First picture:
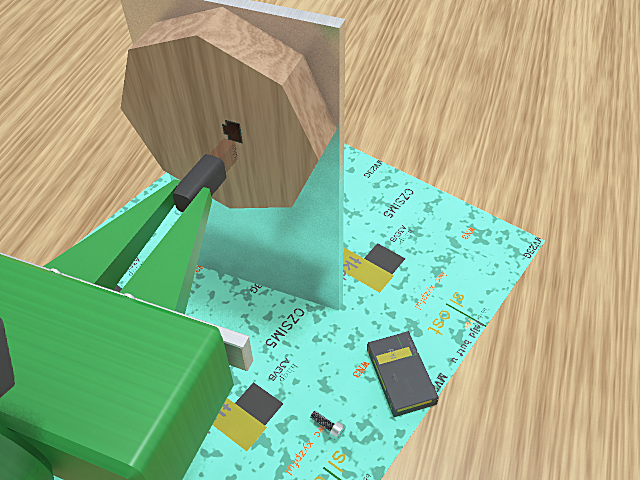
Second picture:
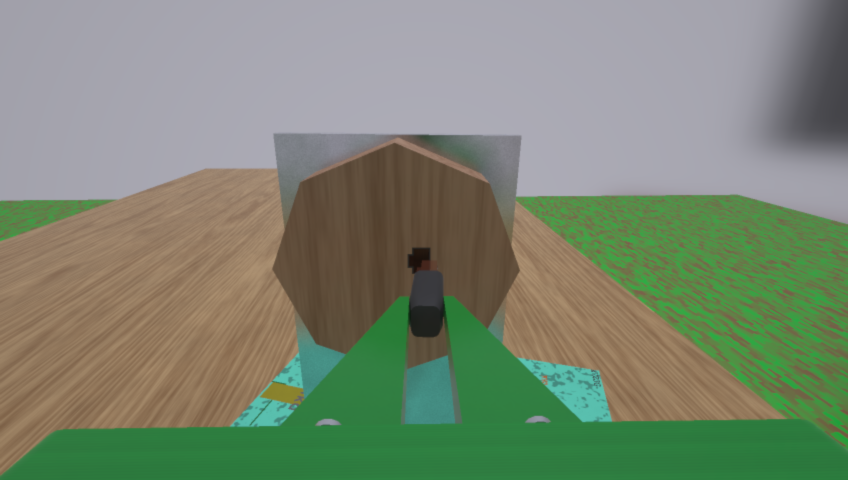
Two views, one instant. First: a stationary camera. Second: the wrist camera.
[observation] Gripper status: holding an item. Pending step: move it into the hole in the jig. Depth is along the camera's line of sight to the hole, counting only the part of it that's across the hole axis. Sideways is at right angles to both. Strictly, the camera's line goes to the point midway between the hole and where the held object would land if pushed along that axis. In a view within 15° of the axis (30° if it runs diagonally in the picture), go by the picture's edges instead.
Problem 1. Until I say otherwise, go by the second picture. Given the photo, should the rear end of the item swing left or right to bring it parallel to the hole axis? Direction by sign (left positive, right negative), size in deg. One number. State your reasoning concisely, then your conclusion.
Tip at [429, 272]
30 mm back along its center line: [427, 302]
If it were straight, that would be at [431, 306]
The difference has a component of 4.5 px left
At about 2.7 px/mm, that's 4.5 / 2.7 = 1.7 mm
Its rear end leans asin(1.7 / 30) = 3° that way, so its tip points right
=> -3
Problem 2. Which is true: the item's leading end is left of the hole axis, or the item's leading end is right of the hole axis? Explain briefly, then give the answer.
Tip at [429, 272], hole at [421, 261]
Gap along the axis ≈ 11.0 mm
Pushed straight in, it lands at [429, 262]
Its miss has a component of 7.9 px right
Scale that way ≈ 2.12 px/mm
Offset = 7.9 / 2.12 = 3.7 mm
=> Right
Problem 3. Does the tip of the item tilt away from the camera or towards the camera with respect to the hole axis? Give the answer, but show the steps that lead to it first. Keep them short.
If it were straight, the item would be seen about 25° from end-on
It's seen about 22° from end-on
Its rear end leans 25 - 22 = 3° towards the camera, so its tip points away from the camera
=> Away
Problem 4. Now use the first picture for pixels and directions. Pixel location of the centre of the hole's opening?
[233, 131]
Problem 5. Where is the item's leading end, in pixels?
[231, 148]
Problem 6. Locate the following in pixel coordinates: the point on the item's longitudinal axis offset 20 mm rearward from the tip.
[210, 172]
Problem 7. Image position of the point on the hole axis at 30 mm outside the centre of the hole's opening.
[206, 170]
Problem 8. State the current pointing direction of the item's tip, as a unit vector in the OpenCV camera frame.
[0.42, -0.67, 0.60]
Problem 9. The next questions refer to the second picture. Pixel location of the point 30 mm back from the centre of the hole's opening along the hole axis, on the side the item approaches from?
[421, 290]
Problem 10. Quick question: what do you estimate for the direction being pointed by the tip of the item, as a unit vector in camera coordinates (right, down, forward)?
[0.05, -0.29, 0.96]
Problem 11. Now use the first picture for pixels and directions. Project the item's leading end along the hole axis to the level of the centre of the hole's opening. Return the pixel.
[240, 134]
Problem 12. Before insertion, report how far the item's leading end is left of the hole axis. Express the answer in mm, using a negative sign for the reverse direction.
-3.7
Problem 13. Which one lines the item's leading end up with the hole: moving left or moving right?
Left
